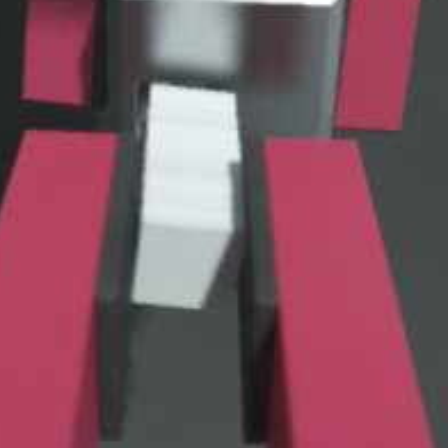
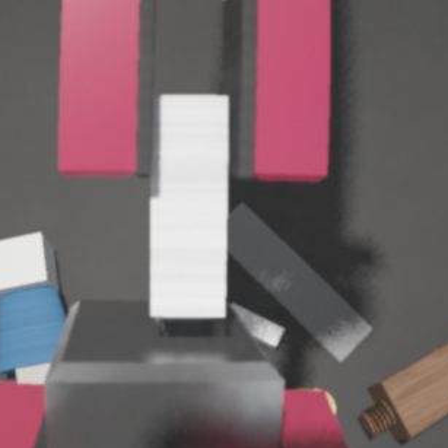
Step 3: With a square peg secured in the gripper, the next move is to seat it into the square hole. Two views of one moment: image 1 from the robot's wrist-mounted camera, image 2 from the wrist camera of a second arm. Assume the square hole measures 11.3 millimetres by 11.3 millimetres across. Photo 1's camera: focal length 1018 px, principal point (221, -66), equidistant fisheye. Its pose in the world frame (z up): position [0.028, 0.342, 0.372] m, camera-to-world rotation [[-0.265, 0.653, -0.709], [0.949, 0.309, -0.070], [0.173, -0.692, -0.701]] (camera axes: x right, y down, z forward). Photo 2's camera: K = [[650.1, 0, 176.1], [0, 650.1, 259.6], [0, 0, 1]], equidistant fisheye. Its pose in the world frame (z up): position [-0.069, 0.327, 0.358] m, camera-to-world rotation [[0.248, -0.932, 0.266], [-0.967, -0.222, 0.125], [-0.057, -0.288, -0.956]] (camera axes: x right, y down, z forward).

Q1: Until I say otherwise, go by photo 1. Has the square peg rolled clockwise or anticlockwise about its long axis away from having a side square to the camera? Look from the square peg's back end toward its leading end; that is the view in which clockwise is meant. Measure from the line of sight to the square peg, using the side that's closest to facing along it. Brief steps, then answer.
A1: Across its leading end, its midline runs from (147, 120) to (227, 129)
Square to the camera, that would run from (147, 124) to (228, 125)
So it's rolled about 7° clockwise
Answer: Clockwise

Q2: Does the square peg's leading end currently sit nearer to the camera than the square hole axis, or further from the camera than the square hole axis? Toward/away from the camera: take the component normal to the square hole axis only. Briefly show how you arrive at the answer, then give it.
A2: Photo 1: leading end at (187, 125), square hole at (178, 120)
Photo 2: leading end at (188, 307), square hole at (194, 327)
Let g be the gap along the axis, d the offset away from photo 1's camera, and s the offset to the right in photo 1
s ≈ 1.3 mm
In photo 1 it looks 0.5 mm out along the axis: 0.5 g + 0.87 d - 0.01 s = 0.5
In photo 2 it looks 3.1 mm out along the axis: 0.97 g + 0.26 d - 0.02 s = 3.1
Solving: g = 3.6 mm, d = -1.5 mm
Answer: Nearer

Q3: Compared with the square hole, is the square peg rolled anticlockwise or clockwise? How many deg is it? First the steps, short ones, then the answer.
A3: Across its leading end, its midline runs from (147, 120) to (227, 129)
Matched to the square hole, that would run from (147, 124) to (228, 125)
So it's rolled about 6° clockwise
Answer: 6° clockwise

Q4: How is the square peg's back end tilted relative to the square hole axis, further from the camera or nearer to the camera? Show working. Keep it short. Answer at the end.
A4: If it were straight, the square peg would be seen about 30° from end-on
It's seen about 29° from end-on
Its back end leans 30 - 29 = 1° nearer to the camera, so its leading end points further from the camera
Answer: Nearer

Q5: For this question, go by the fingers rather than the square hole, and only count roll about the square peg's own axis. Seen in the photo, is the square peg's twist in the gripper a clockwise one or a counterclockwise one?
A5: It's a clockwise twist.

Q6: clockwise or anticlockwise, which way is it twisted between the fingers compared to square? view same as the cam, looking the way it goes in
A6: clockwise

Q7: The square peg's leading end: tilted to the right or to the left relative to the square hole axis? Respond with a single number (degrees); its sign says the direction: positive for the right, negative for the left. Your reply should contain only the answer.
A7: -1
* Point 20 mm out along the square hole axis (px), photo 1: (174, 203)
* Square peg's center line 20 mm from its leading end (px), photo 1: (187, 207)
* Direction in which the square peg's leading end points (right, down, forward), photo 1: [-0.03, -0.31, 0.95]
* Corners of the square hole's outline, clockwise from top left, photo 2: (157, 318), (225, 318), (236, 336), (160, 336)
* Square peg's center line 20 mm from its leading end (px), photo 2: (189, 177)
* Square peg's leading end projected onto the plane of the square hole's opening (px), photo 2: (187, 329)
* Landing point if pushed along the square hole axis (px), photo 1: (188, 111)
